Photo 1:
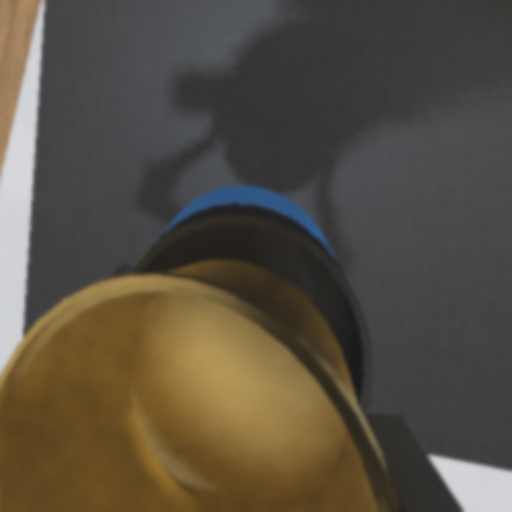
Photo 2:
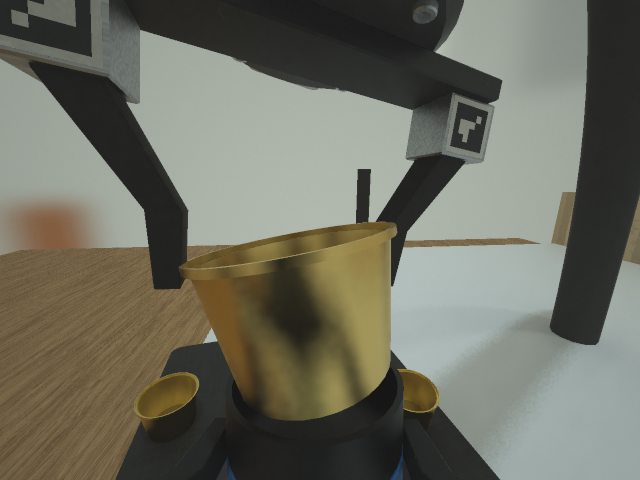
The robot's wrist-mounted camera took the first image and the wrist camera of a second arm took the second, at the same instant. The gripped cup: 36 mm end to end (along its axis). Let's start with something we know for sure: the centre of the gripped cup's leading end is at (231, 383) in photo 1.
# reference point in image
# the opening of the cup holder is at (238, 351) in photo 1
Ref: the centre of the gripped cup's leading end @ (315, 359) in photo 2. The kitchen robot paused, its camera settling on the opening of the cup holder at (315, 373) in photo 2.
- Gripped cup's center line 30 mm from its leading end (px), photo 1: (179, 488)
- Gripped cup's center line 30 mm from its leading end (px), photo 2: (296, 261)
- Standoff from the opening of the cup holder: 6.2 mm
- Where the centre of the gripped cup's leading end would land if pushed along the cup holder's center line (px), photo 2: (315, 379)
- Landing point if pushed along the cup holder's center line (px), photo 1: (233, 367)
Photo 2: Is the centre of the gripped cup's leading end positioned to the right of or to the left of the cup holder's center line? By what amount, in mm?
0.0 mm
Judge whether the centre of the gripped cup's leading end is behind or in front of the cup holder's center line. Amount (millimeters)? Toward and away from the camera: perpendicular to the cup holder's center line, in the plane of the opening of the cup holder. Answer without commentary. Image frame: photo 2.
In front, 3.1 mm
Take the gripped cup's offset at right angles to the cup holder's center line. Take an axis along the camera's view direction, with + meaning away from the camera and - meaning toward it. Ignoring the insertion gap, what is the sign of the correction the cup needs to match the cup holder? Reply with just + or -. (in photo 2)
+
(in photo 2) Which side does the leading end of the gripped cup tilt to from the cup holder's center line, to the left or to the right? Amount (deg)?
Right, 10°
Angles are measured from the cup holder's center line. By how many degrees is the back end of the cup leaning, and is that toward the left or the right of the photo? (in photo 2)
10°, toward the left.
